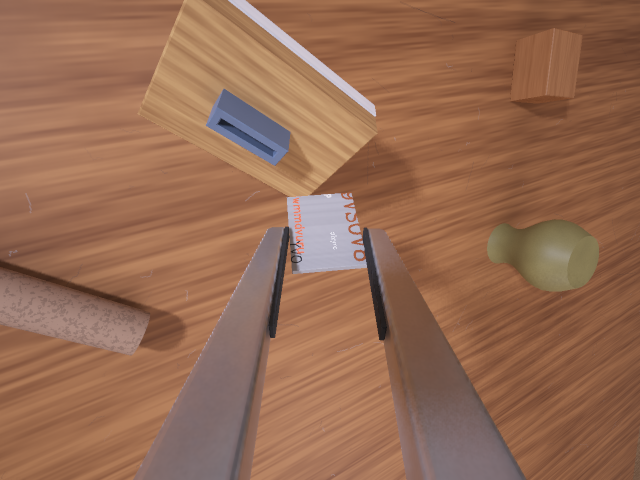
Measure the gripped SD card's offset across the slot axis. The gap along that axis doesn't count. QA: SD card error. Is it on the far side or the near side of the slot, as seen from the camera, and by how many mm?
Far side, 2 mm

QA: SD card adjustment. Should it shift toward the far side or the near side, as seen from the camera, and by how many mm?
Near side, 2 mm

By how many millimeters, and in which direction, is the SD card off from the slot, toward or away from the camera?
2 mm away from the camera

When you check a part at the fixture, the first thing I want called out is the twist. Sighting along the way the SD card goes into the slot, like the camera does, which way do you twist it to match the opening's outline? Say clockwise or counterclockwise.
clockwise

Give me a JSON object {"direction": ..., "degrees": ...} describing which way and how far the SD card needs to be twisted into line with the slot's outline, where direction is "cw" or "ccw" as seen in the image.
{"direction": "cw", "degrees": 38}

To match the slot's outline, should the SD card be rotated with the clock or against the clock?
with

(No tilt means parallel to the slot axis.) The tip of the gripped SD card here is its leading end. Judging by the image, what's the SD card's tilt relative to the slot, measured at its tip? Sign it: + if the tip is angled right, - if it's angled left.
-7°

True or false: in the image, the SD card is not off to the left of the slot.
True

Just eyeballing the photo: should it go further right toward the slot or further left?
It should go further left.
